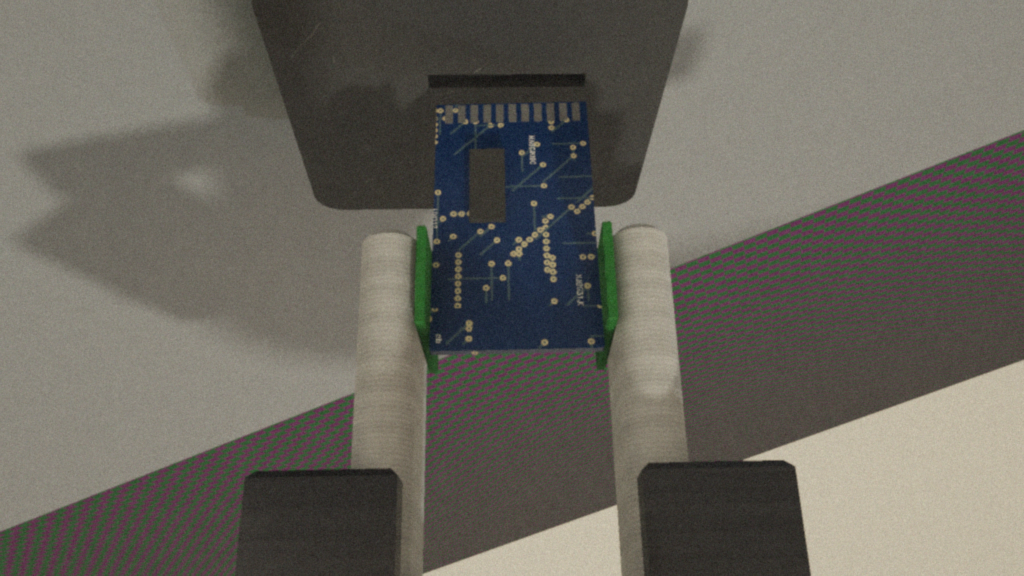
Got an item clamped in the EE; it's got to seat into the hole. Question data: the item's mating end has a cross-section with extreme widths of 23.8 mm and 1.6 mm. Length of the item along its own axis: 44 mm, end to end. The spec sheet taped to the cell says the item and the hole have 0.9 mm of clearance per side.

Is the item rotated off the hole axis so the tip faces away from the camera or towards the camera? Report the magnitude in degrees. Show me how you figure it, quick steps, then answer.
If it were straight, the item would be seen about 53° from end-on
It's seen about 49° from end-on
Its tail end leans 53 - 49 = 4° towards the camera, so its tip points away from the camera
Answer: Away, 4 degrees

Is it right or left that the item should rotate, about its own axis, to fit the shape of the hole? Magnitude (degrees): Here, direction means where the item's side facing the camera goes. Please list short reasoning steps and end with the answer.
Across its tip, its midline runs from [437, 107] to [585, 103]
Matched to the hole, that would run from [437, 105] to [585, 105]
So it's rolled about 2° left
Answer: Right, 2 degrees

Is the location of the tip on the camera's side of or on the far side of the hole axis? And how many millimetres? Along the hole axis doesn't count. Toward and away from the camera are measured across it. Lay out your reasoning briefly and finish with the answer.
Tip at [511, 105], hole at [506, 80]
Gap along the axis ≈ 5.1 mm
Pushed straight in, it lands at [510, 80]
Its miss has a component of 0.6 px towards the camera
Scale that way ≈ 3.9 px/mm
Offset = 0.6 / 3.9 = 0.2 mm
Answer: Camera's side, 0.2 mm

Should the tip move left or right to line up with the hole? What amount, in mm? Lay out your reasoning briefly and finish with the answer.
Tip at [511, 105], hole at [506, 80]
Gap along the axis ≈ 5.1 mm
Pushed straight in, it lands at [510, 80]
Its miss has a component of 3.7 px right
Scale that way ≈ 6.16 px/mm
Offset = 3.7 / 6.16 = 0.6 mm
Answer: Left, 0.6 mm
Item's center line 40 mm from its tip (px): [516, 328]
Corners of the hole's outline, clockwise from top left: [427, 74], [586, 73], [584, 86], [428, 87]
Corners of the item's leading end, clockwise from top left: [436, 104], [586, 100], [585, 107], [437, 110]
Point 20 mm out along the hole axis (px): [510, 186]
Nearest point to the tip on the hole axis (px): [507, 106]
